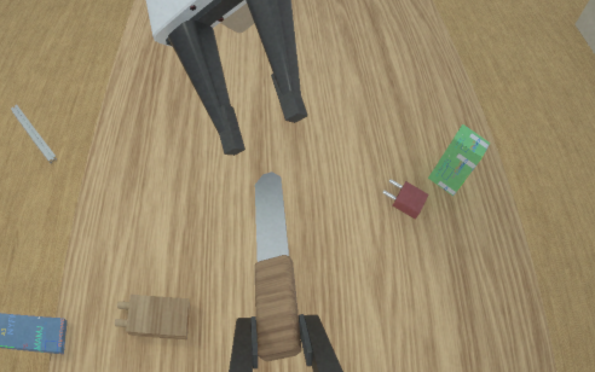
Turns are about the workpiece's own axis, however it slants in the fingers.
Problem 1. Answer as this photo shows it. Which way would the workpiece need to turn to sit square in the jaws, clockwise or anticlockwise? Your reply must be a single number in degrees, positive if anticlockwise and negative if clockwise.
-20.5
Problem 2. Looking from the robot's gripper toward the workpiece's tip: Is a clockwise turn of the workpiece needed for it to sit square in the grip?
yes
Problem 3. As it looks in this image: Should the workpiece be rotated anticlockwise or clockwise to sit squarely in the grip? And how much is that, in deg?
20.5° clockwise
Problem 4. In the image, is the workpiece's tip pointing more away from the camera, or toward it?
away
